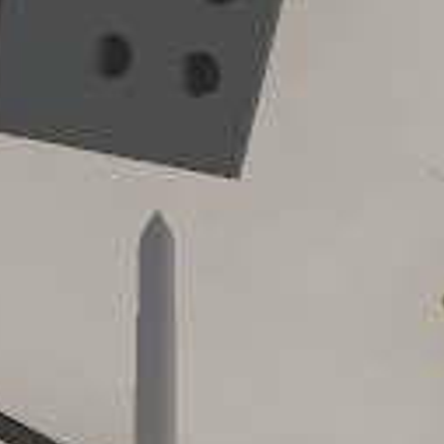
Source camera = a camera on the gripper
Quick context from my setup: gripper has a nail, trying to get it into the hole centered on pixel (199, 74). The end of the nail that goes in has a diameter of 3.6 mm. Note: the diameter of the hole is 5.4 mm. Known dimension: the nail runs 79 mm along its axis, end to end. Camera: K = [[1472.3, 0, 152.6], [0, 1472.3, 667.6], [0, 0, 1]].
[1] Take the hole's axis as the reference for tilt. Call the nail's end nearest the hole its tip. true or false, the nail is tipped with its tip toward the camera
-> true
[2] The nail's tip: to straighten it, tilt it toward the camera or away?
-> Away, by 8°.
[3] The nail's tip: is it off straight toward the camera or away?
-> Toward, by 8°.
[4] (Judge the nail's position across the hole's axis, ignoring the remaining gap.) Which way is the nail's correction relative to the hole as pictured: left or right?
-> Right
